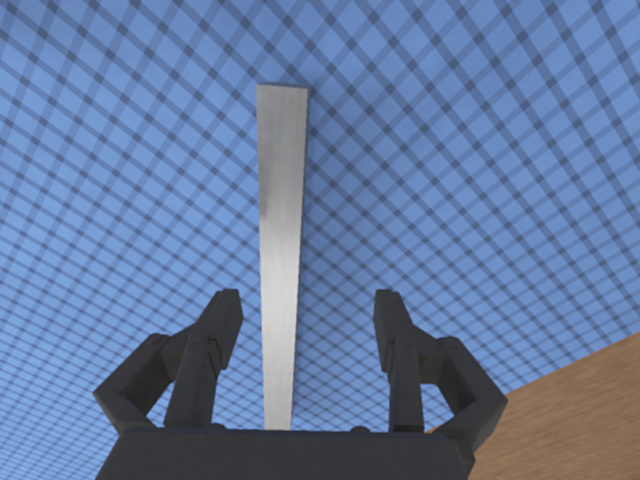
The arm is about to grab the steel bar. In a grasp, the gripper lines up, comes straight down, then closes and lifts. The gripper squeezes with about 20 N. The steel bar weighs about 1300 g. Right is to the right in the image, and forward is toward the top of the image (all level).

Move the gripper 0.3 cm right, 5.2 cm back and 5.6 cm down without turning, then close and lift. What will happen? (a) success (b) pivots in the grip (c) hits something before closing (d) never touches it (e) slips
c

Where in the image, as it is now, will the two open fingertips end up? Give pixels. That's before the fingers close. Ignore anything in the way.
[275, 306] and [360, 307]

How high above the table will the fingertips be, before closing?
0.9 cm
